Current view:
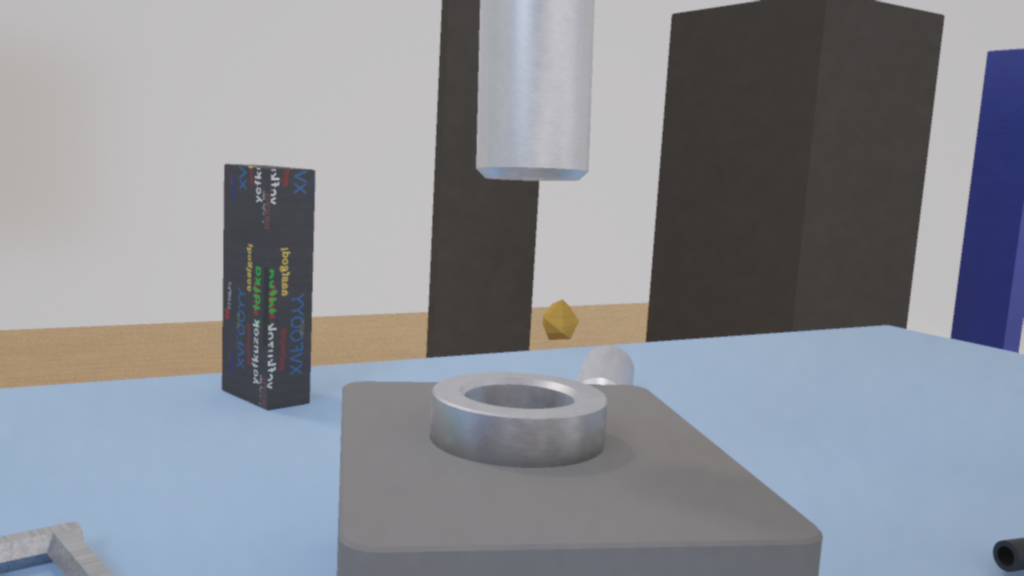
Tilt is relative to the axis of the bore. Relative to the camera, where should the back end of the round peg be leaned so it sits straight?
Toward the camera

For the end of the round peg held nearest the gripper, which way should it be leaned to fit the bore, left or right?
right

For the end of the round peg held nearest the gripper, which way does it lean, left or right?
left

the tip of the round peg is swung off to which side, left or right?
right
